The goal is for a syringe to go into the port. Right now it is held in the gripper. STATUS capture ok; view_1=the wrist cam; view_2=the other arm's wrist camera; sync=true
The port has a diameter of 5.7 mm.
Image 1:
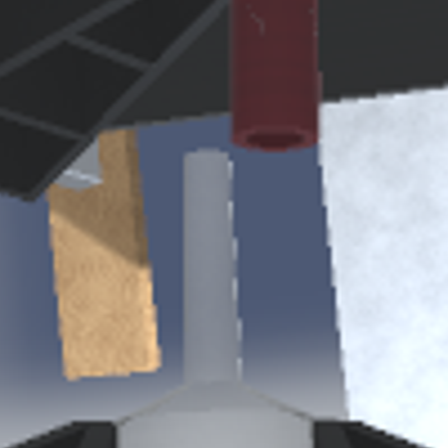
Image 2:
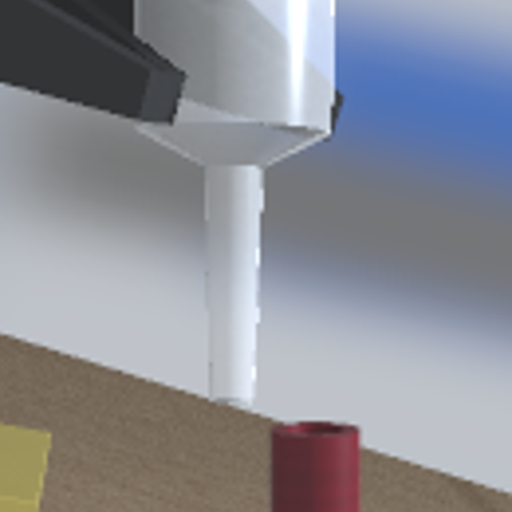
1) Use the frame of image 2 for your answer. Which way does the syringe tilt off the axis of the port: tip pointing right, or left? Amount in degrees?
1° left
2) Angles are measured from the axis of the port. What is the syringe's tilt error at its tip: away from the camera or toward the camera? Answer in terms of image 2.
The tip is off by 2° toward the camera.
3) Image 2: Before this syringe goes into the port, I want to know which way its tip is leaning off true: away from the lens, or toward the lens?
Toward the lens
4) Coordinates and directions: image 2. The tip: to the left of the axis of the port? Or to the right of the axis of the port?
Left
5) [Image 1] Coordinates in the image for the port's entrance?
(274, 139)
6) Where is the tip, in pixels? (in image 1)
(206, 156)
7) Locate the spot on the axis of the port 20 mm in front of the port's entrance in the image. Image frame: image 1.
(275, 350)
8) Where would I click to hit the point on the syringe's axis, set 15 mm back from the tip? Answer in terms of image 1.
(211, 319)
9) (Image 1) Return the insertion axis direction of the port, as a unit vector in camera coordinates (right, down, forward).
[0.01, -0.97, 0.25]
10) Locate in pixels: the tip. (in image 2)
(232, 400)
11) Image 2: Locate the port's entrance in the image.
(315, 429)
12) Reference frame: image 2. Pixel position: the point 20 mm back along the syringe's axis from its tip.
(233, 175)
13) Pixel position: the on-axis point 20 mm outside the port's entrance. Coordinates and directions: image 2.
(315, 210)
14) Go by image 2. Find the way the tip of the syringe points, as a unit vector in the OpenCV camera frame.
[-0.02, 0.98, 0.21]
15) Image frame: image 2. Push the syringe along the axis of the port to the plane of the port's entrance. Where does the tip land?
(232, 433)
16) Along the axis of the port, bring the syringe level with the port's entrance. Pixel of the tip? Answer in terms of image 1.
(207, 125)
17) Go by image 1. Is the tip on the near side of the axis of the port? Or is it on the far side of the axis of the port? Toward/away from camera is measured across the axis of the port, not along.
Near side
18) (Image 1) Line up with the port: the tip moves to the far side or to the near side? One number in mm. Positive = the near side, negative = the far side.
-5
